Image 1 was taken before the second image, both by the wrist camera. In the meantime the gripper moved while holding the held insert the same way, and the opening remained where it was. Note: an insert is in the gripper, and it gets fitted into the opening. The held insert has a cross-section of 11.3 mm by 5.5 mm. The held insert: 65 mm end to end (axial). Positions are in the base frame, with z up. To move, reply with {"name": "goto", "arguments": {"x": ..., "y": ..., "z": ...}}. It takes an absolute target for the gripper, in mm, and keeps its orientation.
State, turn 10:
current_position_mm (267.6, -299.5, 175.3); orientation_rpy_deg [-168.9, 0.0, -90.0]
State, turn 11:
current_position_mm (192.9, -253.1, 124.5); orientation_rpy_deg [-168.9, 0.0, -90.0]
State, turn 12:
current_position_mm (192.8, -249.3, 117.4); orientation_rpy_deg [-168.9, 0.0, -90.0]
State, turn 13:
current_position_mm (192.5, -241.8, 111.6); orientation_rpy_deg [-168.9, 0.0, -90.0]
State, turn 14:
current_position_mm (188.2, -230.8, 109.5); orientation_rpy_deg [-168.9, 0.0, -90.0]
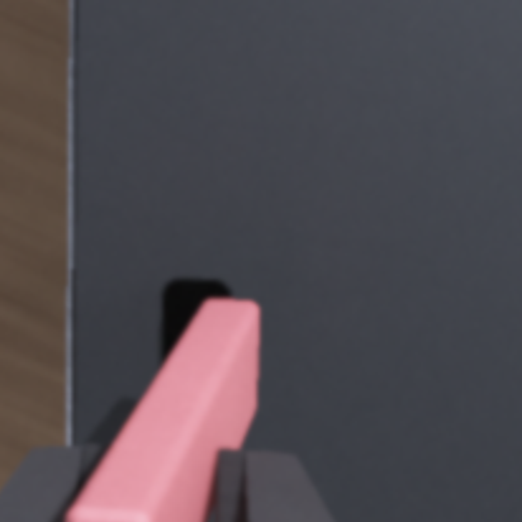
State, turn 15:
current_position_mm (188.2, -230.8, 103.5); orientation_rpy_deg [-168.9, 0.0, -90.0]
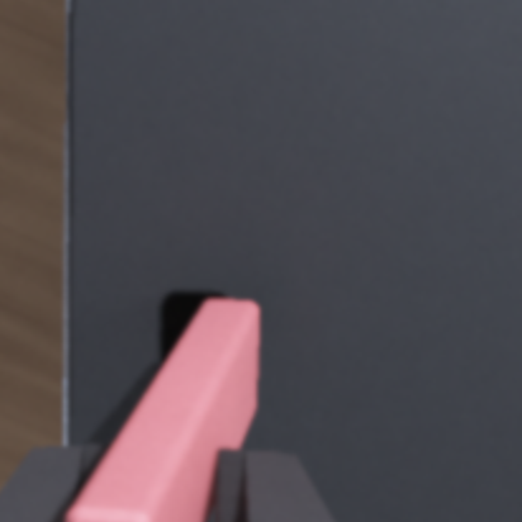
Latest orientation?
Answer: [-168.9, 0.0, -90.0]
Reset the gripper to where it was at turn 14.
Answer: {"name": "goto", "arguments": {"x": 188.2, "y": -230.8, "z": 109.5}}
